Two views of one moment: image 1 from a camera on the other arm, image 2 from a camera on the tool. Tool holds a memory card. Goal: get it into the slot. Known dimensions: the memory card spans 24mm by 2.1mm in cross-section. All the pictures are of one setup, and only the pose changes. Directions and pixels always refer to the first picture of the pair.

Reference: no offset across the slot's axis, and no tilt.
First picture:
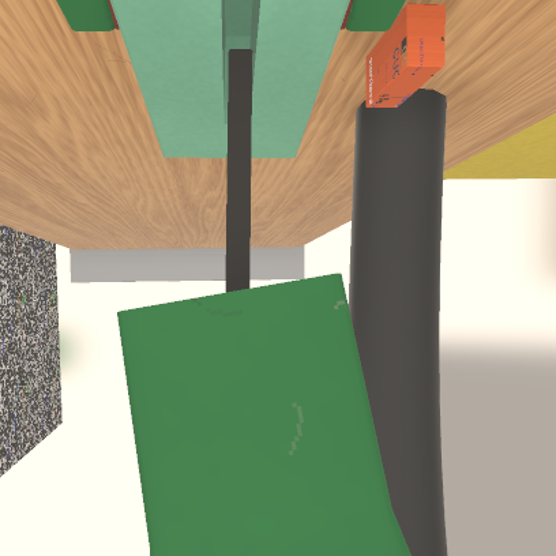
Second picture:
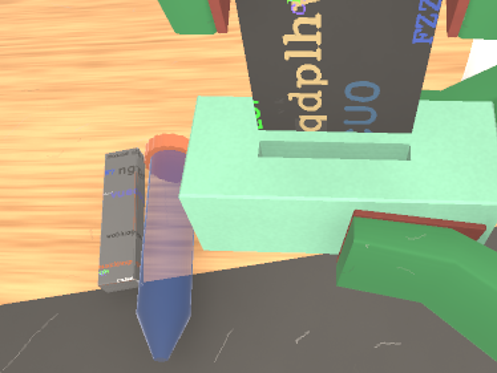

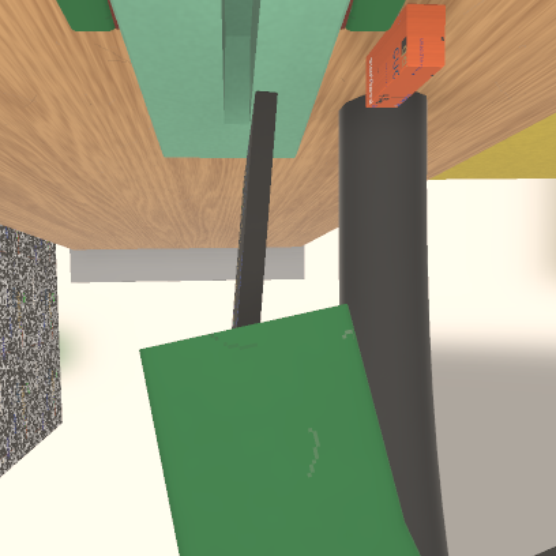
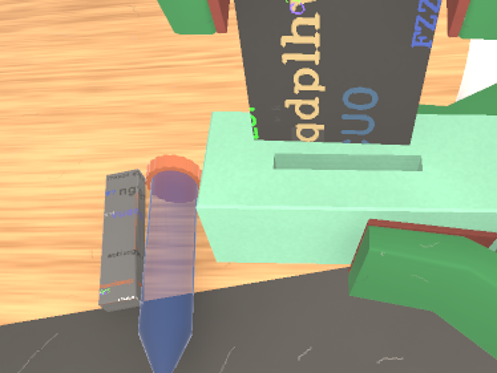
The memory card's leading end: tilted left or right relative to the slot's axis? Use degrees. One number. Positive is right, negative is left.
4
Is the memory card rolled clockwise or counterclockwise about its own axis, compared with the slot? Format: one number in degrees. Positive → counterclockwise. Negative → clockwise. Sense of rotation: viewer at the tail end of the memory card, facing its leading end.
-1
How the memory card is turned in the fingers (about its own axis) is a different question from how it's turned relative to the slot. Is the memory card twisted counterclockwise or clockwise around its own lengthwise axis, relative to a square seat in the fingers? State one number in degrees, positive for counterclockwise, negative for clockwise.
0
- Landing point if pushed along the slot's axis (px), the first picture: [257, 85]

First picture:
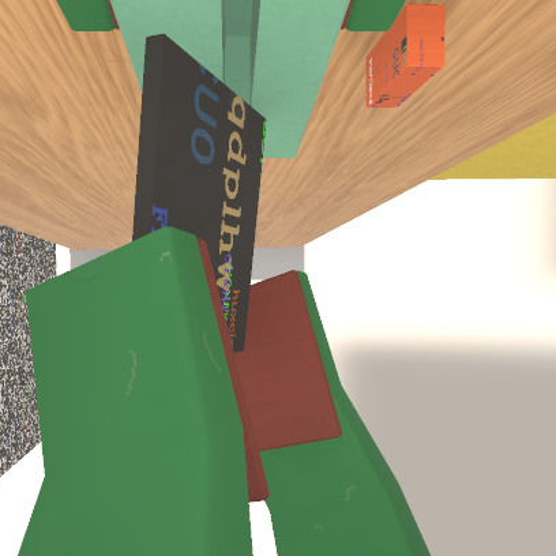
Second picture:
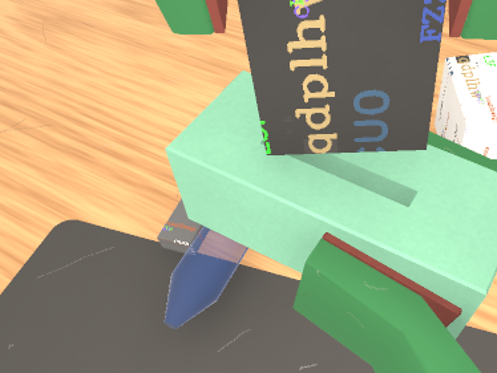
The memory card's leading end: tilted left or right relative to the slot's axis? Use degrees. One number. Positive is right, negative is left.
4
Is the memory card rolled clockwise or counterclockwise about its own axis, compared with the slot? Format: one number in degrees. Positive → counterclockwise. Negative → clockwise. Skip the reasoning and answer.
27
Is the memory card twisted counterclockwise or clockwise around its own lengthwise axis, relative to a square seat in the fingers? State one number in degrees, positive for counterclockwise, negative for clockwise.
0
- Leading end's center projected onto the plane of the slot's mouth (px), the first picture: [217, 71]

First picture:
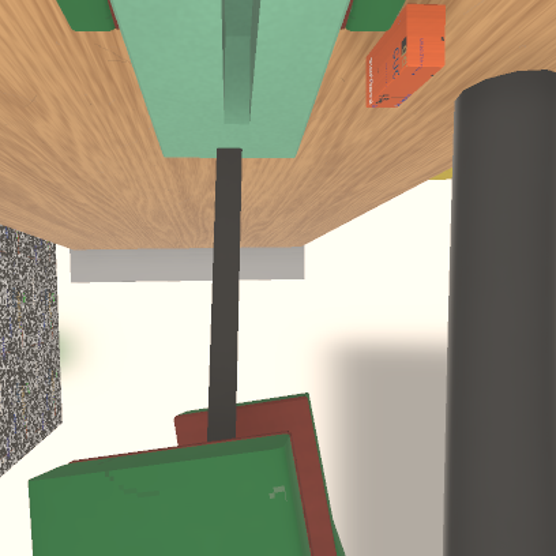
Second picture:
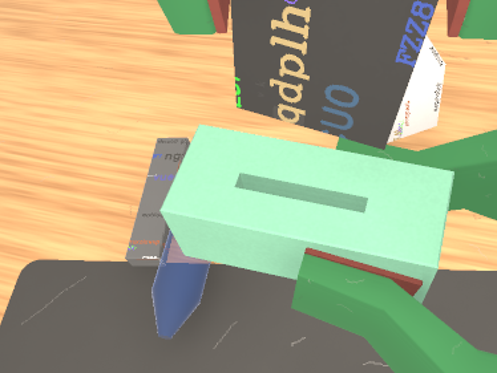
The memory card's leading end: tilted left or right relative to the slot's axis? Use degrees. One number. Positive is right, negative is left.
1
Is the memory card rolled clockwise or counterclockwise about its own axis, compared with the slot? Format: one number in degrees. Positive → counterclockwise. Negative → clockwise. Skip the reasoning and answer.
0
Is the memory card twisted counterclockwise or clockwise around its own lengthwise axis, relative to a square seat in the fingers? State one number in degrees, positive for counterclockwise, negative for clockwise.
-12
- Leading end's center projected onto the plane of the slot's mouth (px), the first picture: [231, 58]

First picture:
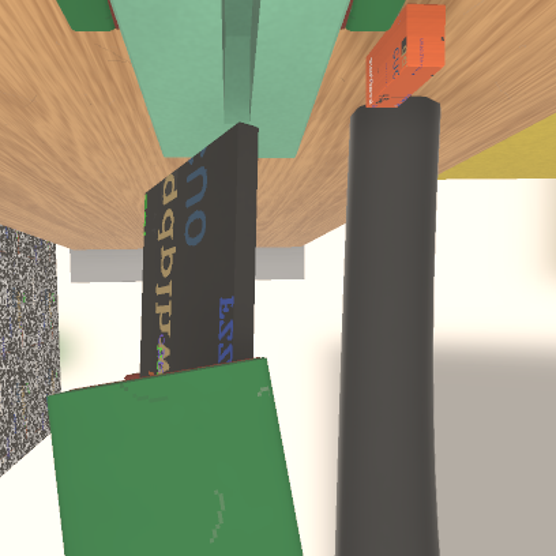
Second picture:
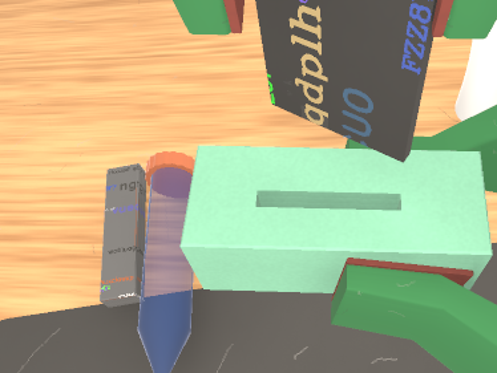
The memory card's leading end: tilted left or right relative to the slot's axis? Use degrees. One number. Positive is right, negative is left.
1
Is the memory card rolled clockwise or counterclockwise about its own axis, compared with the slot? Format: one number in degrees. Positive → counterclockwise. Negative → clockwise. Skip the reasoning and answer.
-30
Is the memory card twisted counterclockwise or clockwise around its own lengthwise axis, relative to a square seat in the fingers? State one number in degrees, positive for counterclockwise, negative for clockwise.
-30
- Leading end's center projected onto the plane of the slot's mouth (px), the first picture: [192, 64]
